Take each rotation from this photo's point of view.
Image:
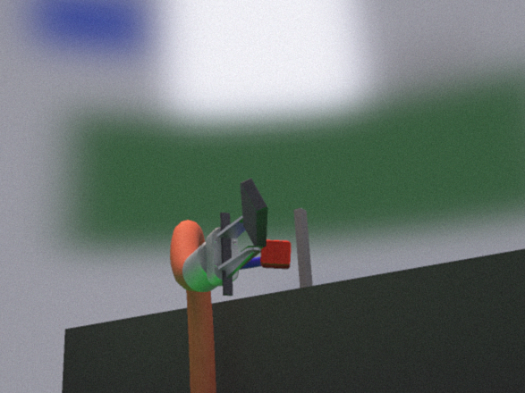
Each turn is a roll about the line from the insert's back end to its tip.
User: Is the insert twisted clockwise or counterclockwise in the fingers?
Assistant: counterclockwise
